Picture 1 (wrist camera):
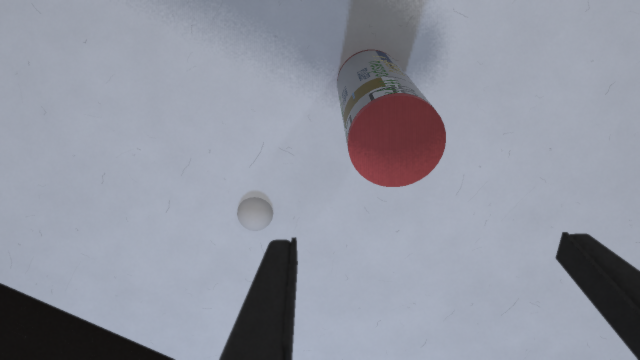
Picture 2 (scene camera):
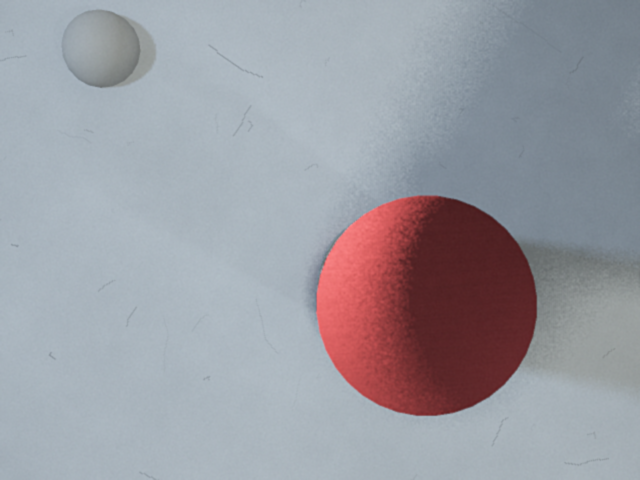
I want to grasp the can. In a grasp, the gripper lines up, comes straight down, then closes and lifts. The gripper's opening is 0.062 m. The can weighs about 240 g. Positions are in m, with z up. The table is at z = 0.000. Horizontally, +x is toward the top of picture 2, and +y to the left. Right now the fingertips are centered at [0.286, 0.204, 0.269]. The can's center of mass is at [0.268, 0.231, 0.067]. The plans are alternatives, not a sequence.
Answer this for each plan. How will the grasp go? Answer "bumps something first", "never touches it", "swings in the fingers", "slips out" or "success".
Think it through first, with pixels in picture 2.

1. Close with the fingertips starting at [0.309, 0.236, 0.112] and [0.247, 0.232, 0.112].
Open fingertips: [397, 151] and [412, 377]
Their height above the table: 0.112 m
Way in: a finger hits the can at [439, 398].
Answer: bumps something first

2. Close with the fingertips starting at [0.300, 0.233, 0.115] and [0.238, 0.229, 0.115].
Open fingertips: [408, 182] and [423, 413]
Their height above the table: 0.115 m
Way in: clear.
The fingers overlap it by 0.019 m from their tips.
Width at the pads: 0.052 m
Once gripped, the pads press on it head-on.
Weight: about 240 g
Center of mass: [395, 288], 0.002 m horizontally from the middle of where it's gripped
The pads can hold that.
Answer: success

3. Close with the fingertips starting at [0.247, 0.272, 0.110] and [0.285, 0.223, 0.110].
Open fingertips: [266, 376] and [443, 236]
Their height above the table: 0.110 m
Way in: a finger hits the can at [454, 220].
Answer: bumps something first

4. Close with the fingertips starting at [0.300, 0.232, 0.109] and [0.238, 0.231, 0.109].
Open fingertips: [410, 184] and [413, 408]
Their height above the table: 0.109 m
Way in: clear.
The fingers overlap it by 0.025 m from their tips.
Width at the pads: 0.052 m
Once gripped, the pads press on it head-on.
Weight: about 240 g
Center of mass: [395, 288], 0.000 m horizontally from the middle of where it's gripped
The pads can hold that.
Answer: success

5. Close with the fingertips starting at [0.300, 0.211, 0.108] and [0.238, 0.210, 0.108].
Open fingertips: [484, 183] and [488, 406]
Their height above the table: 0.108 m
Way in: clear.
The fingers overlap it by 0.026 m from their tips.
They meet a corner or a slope.
That's too steep for friction to hold.
Answer: slips out

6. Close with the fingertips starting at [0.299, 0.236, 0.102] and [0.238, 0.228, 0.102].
Open fingertips: [394, 188] and [422, 402]
Their height above the table: 0.102 m
Way in: clear.
The fingers overlap it by 0.032 m from their tips.
Width at the pads: 0.052 m
Once gripped, the pads press on it head-on.
Weight: about 240 g
Center of mass: [395, 288], 0.002 m horizontally from the middle of where it's gripped
The pads can hold that.
Answer: success

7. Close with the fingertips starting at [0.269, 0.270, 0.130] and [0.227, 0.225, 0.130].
Open fingertips: [265, 300] and [450, 473]
Their height above the table: 0.130 m
Way in: clear.
The fingers overlap it by 0.004 m from their tips.
They meet a corner or a slope.
That's too steep for friction to hold.
Answer: slips out

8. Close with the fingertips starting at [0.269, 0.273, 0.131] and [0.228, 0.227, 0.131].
Open fingertips: [253, 301] and [443, 469]
Their height above the table: 0.131 m
Way in: clear.
The fingers overlap it by 0.003 m from their tips.
They meet a corner or a slope.
That's too steep for friction to hold.
Answer: slips out
